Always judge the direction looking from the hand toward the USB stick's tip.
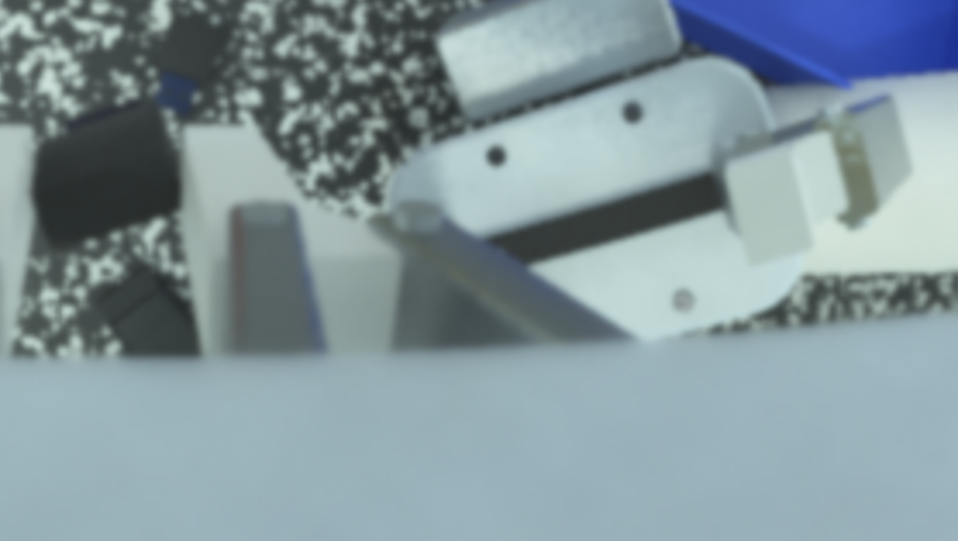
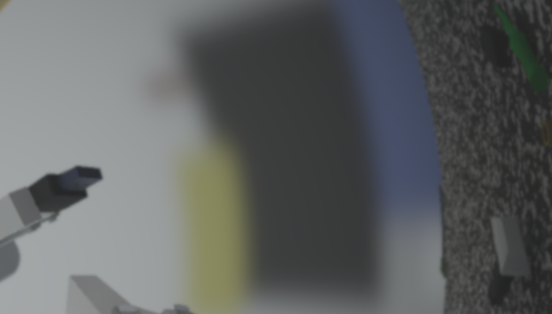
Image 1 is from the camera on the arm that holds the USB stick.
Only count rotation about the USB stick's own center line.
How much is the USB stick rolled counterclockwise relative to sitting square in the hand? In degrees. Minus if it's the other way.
+20
